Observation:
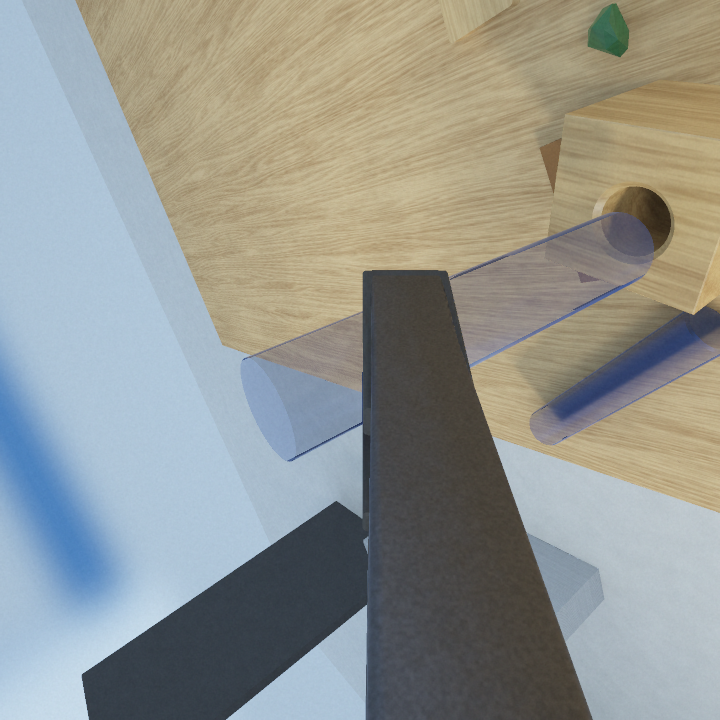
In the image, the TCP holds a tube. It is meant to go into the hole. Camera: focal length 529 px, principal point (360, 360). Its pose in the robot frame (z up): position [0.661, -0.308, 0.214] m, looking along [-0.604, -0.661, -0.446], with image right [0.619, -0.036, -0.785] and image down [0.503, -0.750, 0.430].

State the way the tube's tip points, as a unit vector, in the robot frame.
[0.04, -0.06, -1.00]
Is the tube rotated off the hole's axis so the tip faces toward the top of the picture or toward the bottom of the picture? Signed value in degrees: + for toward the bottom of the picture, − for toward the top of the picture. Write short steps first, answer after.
Tip at (618, 248)
50 mm back along its center line: (501, 302)
If it were straight, that would be at (505, 315)
The difference has a component of 13.6 px toward the top of the picture
At about 4.02 px/mm, that's 13.6 / 4.02 = 3.4 mm
Its back end leans asin(3.4 / 50) = 4° that way, so its tip points toward the bottom of the picture
Answer: 4
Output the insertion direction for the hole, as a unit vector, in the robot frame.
[0.00, 0.00, -1.00]
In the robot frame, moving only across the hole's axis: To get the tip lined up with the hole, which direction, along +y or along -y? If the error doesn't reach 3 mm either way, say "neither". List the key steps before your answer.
Move toward the bottom of the picture ≈ -4.5 mm, along [0.77, -0.63, 0.00]
Move to the far side ≈ 3.1 mm, along [-0.63, -0.77, 0.00]
y: -4.5 × -0.63 + 3.1 × -0.77 = 0.4 mm
Answer: neither
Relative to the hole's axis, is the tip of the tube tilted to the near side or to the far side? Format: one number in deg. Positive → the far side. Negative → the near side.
1
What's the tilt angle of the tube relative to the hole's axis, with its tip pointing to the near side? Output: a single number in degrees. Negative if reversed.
-1
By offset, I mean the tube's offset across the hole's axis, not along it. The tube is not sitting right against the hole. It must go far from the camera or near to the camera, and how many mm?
Far from the camera, by 3.1 mm.
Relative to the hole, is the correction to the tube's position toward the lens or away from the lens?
Away from the lens
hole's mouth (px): (630, 224)
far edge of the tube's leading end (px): (593, 262)
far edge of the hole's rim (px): (602, 240)
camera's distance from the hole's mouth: 18.9 cm
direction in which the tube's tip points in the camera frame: [0.81, -0.36, 0.46]
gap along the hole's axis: 15.0 mm
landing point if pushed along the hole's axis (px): (646, 232)
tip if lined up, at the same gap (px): (602, 240)
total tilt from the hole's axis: 4°
